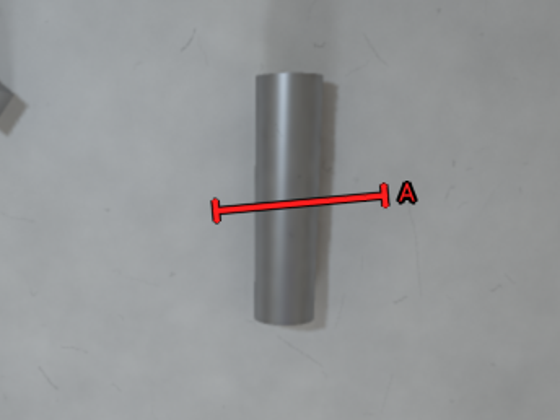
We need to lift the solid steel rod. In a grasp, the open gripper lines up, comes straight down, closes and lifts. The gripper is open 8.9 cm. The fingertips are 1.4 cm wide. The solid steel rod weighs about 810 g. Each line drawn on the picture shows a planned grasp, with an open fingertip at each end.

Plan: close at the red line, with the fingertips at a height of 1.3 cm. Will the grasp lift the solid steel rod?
Yes
